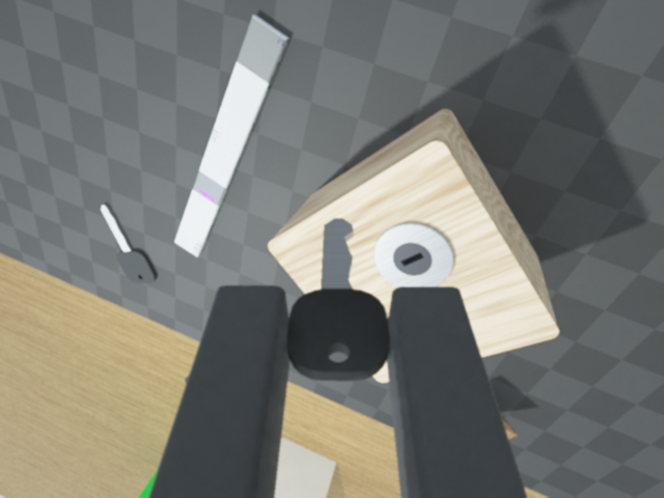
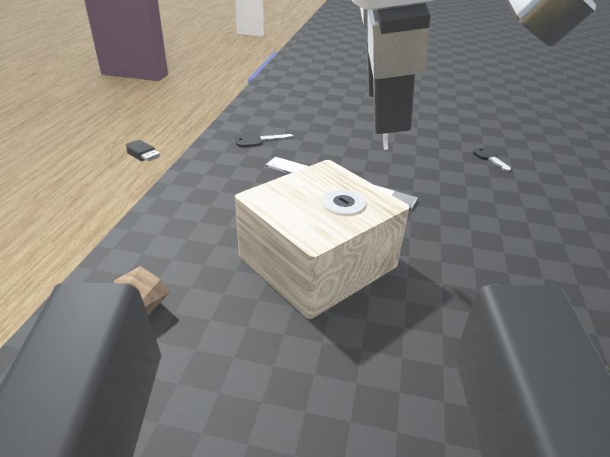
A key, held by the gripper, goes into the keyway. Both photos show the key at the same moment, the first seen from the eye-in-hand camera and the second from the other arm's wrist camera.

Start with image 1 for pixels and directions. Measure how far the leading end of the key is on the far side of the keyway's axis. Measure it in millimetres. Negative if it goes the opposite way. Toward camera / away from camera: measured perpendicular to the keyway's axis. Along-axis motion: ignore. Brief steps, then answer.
Image 1: tip at (338, 221), keyway at (412, 259)
Image 2: tip at (385, 148), keyway at (344, 200)
Let g be the gap along the axis, d the offset away from image 1's camera, and s the offset to the right in image 1
s ≈ -25.0 mm
In image 1 it looks -5.5 mm out along the axis: 0.54 g + 0.83 d + 0.14 s = -5.5
In image 2 it looks 35.3 mm out along the axis: 0.84 g + 0.06 d - 0.54 s = 35.3
Solving: g = 27.4 mm, d = -20.2 mm
Final answer: -20.2
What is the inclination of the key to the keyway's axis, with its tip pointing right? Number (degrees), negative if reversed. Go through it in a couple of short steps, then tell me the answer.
Tip at (338, 221)
30 mm back along its center line: (338, 309)
If it were straight, that would be at (296, 286)
The difference has a component of 45.9 px right
At about 4.84 px/mm, that's 45.9 / 4.84 = 9.5 mm
Its back end leans asin(9.5 / 30) = 18° that way, so its tip points left
Final answer: -18
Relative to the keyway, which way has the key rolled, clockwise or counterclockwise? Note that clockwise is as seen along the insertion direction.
clockwise
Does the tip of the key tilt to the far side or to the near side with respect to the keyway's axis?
near side
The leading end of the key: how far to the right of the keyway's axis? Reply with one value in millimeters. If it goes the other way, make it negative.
-25.0
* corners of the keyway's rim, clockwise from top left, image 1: (400, 261), (420, 252), (424, 257), (404, 266)
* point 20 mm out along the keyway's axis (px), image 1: (404, 293)
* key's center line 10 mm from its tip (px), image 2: (385, 136)
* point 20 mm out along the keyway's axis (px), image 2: (346, 173)
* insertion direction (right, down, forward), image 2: [-0.03, 0.80, 0.60]
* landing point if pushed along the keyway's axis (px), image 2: (379, 185)
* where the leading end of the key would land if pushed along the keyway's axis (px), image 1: (362, 184)
